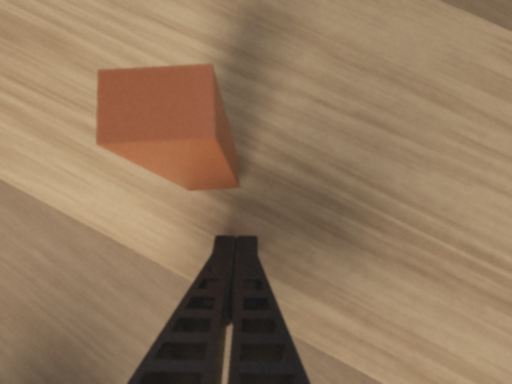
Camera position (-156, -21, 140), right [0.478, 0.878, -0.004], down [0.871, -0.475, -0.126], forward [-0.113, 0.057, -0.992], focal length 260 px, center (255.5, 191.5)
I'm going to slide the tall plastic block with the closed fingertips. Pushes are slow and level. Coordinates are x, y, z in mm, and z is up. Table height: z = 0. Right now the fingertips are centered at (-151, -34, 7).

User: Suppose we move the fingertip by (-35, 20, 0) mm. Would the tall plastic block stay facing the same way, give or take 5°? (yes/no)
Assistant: no
